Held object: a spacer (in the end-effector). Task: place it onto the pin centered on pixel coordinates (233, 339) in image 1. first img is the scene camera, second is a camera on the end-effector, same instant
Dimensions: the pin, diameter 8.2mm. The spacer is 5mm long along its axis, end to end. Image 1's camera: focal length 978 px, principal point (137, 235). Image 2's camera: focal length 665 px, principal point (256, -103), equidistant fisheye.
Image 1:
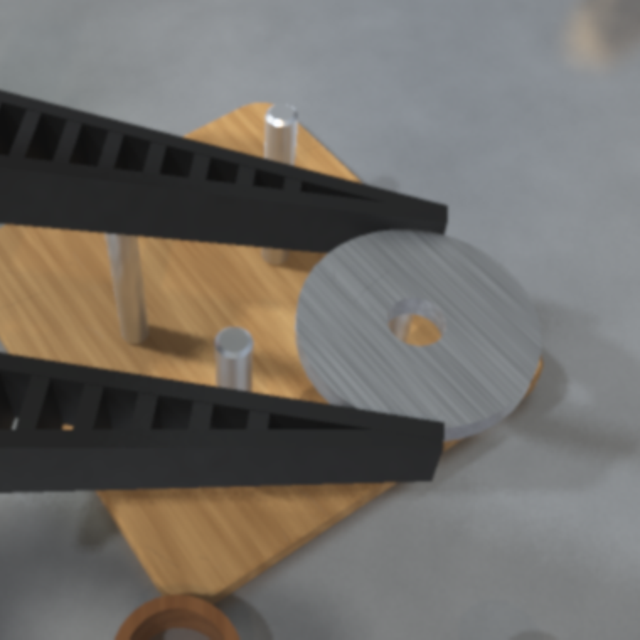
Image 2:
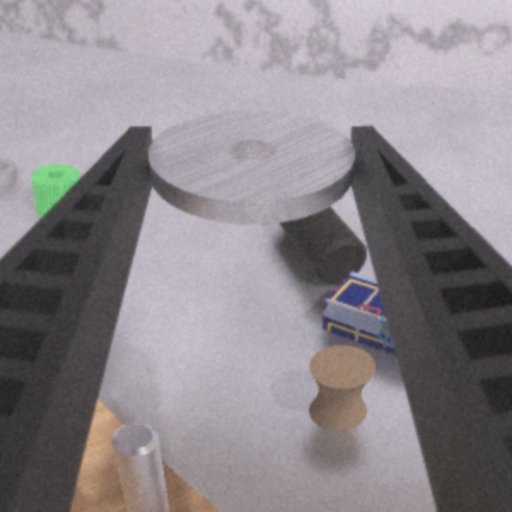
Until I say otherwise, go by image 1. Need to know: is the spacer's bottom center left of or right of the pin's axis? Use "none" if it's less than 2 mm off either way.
right
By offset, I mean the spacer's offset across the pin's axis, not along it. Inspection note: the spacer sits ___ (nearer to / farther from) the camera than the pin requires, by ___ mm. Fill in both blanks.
Nearer to, 21 mm
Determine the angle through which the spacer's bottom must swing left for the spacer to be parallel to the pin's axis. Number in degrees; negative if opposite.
0
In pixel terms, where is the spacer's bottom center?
(412, 337)
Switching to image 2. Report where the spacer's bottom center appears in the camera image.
(251, 171)
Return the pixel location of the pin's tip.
(134, 436)
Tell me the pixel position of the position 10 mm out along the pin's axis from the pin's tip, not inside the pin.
(128, 401)
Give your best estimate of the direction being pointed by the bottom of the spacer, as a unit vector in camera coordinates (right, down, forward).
[0.00, 1.00, 0.08]
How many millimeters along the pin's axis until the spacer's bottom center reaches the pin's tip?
40 mm
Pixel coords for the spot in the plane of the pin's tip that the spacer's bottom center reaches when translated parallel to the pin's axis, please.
(252, 327)
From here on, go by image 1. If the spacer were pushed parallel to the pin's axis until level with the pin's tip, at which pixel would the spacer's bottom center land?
(384, 449)
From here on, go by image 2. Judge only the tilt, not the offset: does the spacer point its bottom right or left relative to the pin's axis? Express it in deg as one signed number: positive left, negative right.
0
